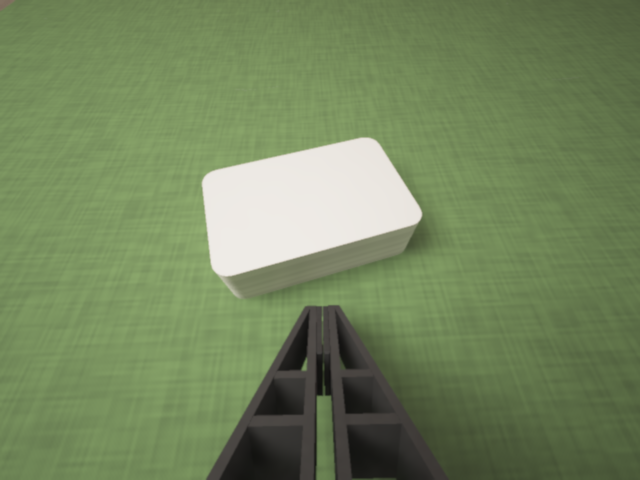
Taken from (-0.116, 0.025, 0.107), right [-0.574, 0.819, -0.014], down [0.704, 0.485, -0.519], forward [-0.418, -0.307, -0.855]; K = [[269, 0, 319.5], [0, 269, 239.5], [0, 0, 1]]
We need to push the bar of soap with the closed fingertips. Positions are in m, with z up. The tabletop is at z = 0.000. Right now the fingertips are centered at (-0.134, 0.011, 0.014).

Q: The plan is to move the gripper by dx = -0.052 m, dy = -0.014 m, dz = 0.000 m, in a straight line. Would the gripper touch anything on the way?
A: Yes

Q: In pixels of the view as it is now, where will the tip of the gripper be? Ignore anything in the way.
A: (363, 206)

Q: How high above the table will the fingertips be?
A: 0.014 m

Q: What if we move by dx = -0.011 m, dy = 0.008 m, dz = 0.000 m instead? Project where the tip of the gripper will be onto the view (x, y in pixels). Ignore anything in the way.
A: (361, 311)
